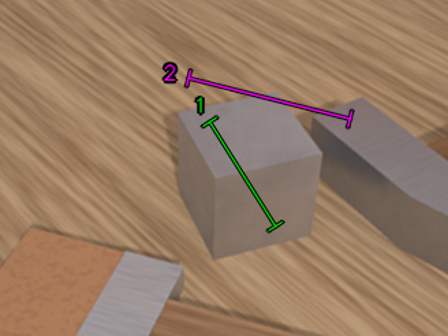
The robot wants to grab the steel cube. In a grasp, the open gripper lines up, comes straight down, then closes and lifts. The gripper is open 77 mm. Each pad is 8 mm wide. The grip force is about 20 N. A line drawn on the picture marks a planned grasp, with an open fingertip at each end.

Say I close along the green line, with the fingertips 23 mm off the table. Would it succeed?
Yes.
